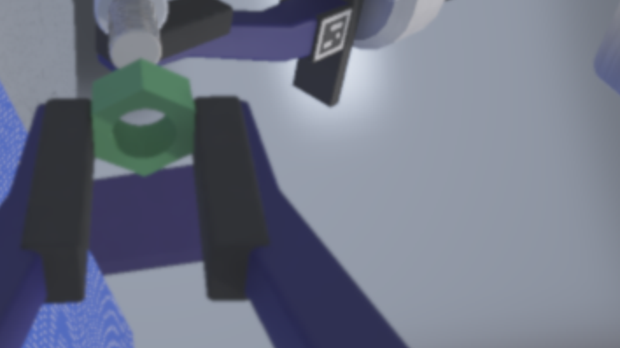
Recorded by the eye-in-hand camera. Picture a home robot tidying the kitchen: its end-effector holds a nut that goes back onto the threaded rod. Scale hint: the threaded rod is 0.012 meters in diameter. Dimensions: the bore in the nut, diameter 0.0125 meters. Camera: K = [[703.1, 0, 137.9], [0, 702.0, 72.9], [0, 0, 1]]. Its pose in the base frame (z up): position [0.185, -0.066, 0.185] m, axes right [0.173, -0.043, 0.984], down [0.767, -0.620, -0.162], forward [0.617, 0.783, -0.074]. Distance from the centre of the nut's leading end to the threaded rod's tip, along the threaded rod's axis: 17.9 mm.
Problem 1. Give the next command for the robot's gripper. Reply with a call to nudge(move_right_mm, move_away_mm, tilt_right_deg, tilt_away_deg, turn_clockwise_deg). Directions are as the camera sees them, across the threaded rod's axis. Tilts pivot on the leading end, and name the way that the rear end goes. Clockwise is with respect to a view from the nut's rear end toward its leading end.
nudge(-0.1, 0.0, 1, -1, 0)

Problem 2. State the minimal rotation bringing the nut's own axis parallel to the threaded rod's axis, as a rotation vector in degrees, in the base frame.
[-1, 0, -1]

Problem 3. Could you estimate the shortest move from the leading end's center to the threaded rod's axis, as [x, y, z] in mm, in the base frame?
[0.0, 0.0, -0.1]

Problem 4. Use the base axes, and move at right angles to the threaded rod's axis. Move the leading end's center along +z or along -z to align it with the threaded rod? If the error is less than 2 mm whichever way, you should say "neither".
neither

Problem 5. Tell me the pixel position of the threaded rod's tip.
[135, 52]

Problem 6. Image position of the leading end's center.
[141, 101]

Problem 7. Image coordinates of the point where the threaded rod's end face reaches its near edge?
[133, 31]

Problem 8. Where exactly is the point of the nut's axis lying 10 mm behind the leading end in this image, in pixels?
[143, 133]

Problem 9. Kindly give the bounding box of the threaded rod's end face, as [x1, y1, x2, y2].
[110, 31, 160, 73]

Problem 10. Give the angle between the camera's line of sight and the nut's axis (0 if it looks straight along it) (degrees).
38.9 degrees

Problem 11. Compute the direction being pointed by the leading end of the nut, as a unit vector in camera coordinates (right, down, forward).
[-0.05, -0.59, 0.80]

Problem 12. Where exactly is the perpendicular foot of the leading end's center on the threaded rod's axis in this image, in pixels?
[140, 101]

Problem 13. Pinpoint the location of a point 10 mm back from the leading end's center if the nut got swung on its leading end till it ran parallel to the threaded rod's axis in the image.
[144, 133]

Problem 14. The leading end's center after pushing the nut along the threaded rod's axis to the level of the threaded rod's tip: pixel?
[136, 52]
